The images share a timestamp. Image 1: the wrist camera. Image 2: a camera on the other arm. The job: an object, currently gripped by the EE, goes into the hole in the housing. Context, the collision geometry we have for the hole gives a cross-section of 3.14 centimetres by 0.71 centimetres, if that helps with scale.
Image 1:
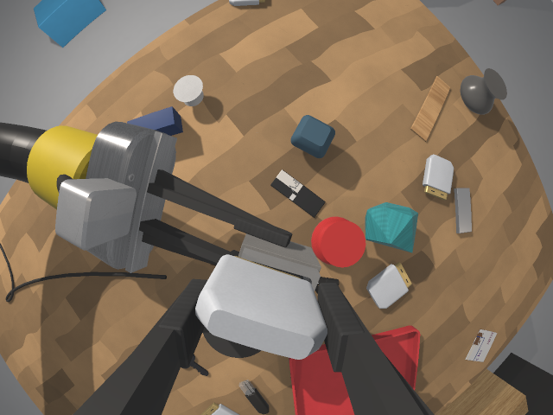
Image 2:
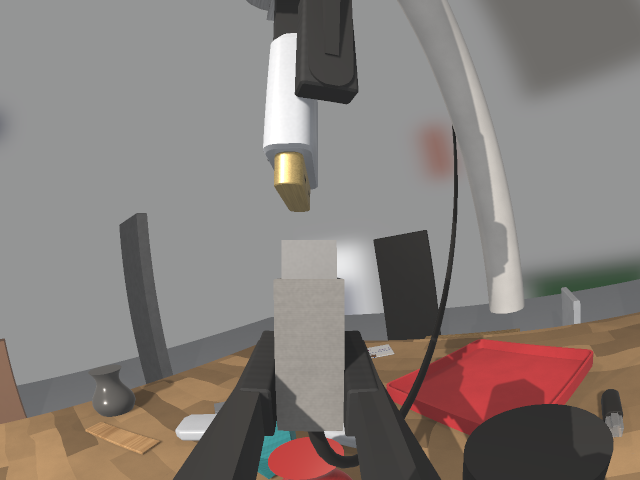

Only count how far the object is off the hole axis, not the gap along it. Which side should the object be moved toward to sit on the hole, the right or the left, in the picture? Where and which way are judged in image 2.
right

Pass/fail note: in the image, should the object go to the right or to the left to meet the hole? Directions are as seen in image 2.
To the right

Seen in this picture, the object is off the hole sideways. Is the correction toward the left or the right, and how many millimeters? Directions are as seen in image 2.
Toward the right, 4.2 mm

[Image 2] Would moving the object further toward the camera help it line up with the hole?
No
